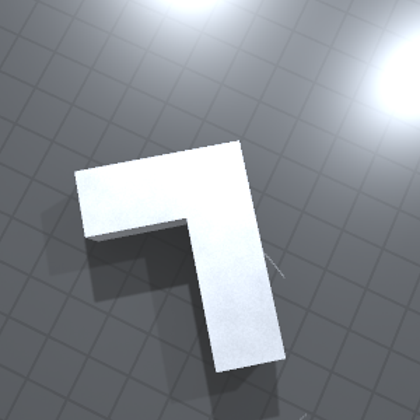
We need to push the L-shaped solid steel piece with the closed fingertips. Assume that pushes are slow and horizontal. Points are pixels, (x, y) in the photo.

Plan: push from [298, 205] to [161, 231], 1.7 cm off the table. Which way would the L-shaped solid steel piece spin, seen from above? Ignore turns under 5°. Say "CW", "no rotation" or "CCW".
CCW
